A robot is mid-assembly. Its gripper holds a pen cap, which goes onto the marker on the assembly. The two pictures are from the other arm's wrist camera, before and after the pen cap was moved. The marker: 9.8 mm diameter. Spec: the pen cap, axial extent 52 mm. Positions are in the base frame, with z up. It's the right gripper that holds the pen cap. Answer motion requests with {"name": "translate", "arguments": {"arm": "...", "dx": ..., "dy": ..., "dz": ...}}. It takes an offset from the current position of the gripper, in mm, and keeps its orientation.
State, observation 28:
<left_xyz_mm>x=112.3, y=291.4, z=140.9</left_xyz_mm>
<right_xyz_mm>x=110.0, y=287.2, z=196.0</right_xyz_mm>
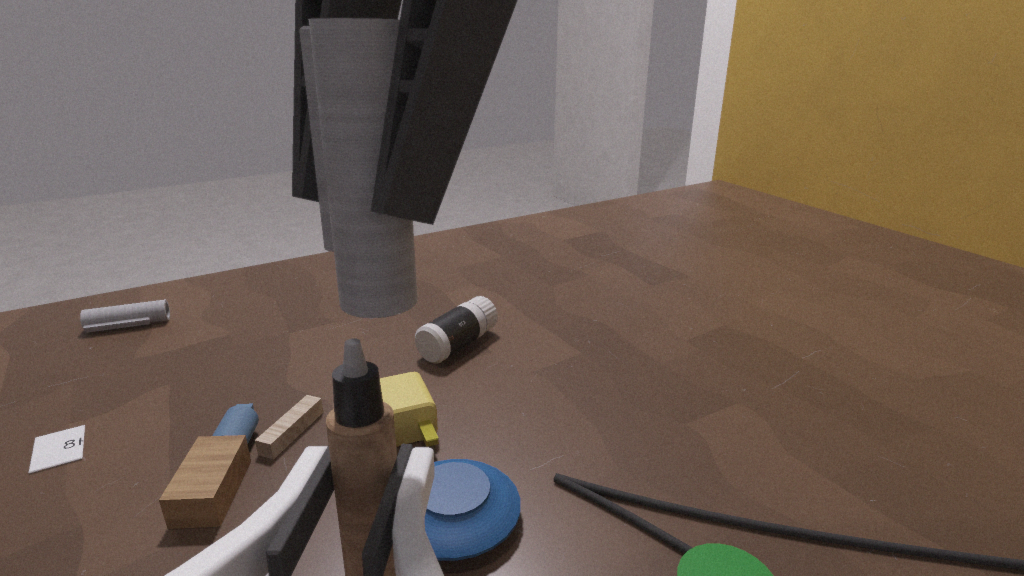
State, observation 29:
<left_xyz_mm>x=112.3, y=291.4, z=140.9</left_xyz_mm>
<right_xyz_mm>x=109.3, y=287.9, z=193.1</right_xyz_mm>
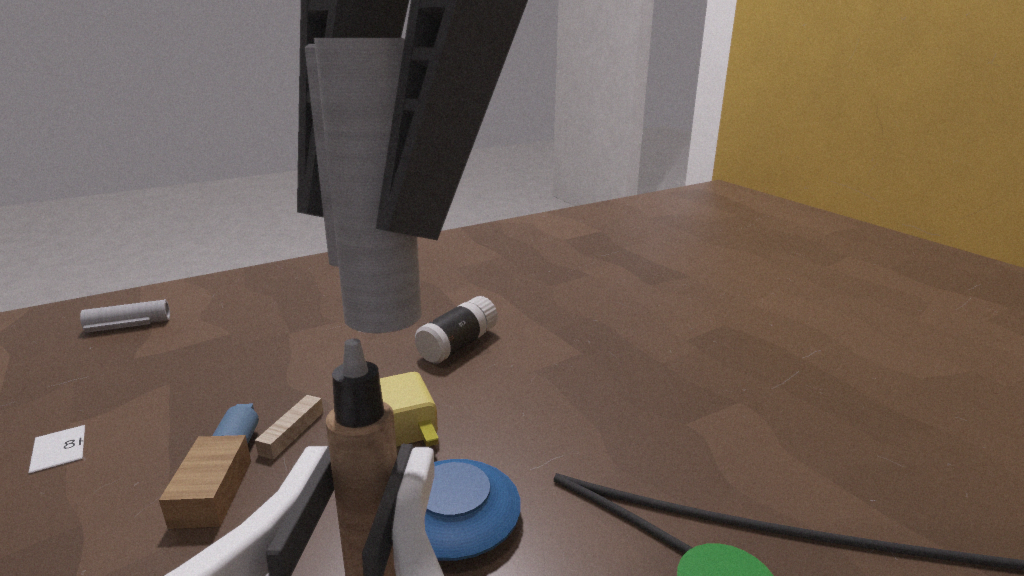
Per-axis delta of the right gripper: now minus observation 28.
x=-0.7, y=0.7, z=-2.9
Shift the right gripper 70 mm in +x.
{"name": "translate", "arguments": {"arm": "right", "dx": 70.0, "dy": 0.0, "dz": 0.0}}
